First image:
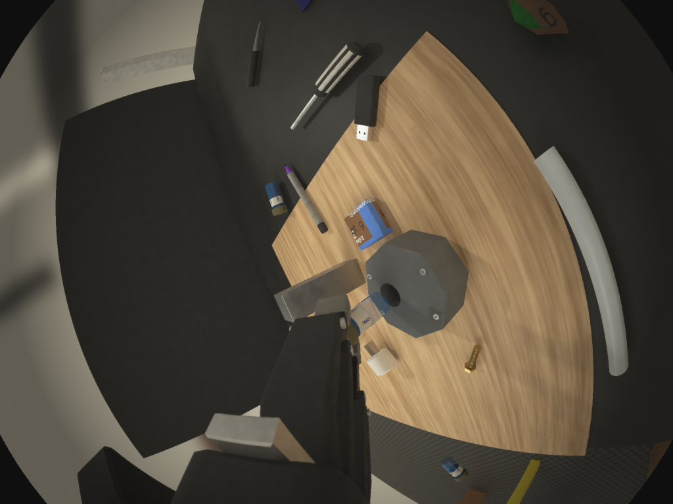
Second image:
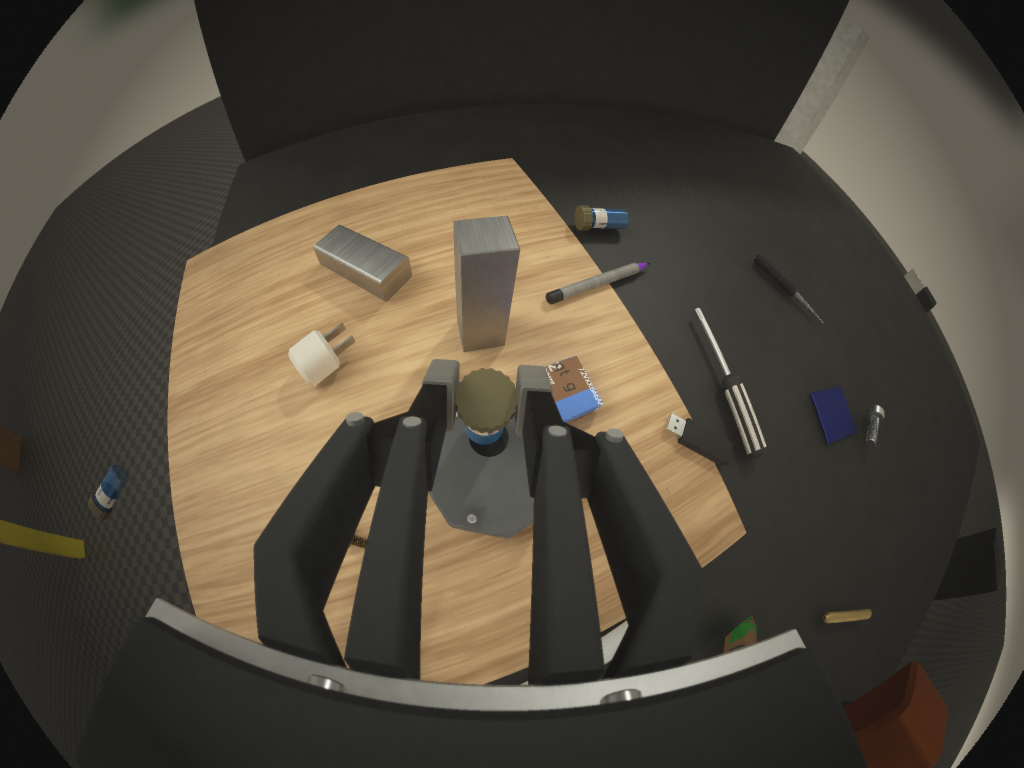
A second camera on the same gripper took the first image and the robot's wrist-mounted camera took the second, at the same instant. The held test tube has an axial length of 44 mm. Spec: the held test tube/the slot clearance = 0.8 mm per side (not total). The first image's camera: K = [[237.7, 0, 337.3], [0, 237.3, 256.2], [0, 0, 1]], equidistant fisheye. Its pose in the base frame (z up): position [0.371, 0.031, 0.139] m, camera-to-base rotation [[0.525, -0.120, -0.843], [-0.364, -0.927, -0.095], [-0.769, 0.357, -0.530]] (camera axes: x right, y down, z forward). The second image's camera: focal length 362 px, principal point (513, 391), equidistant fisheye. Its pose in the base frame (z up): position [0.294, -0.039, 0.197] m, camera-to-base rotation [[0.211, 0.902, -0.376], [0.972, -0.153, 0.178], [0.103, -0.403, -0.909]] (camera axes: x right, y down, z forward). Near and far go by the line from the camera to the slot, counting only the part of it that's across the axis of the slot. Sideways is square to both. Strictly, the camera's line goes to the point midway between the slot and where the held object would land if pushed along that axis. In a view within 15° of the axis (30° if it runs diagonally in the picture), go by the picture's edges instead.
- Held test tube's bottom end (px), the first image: (380, 302)
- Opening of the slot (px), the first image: (390, 295)
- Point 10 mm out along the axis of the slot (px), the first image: (380, 301)
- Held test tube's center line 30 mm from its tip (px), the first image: (352, 324)
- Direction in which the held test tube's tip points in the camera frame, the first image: [0.71, -0.37, 0.60]
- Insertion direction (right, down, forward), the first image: [0.77, -0.36, 0.53]
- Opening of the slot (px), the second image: (488, 437)
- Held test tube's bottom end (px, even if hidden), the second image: (484, 426)
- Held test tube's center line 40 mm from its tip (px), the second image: (486, 400)
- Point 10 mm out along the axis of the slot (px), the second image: (489, 431)
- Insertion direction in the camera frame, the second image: [-0.10, 0.40, 0.91]
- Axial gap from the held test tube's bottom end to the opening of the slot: 7.5 mm
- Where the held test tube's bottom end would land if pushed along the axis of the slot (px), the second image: (483, 431)
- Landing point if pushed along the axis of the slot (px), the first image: (387, 297)

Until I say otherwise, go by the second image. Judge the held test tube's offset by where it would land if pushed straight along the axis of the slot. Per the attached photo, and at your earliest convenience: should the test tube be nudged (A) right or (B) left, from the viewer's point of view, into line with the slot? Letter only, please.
A

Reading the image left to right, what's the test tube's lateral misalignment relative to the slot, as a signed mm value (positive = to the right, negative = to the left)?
-2.6 mm

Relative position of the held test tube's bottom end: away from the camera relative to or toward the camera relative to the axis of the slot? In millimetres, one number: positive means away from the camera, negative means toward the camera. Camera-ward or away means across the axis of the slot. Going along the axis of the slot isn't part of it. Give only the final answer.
+2.8

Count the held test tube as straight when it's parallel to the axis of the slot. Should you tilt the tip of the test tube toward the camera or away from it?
toward

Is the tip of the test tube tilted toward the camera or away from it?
away
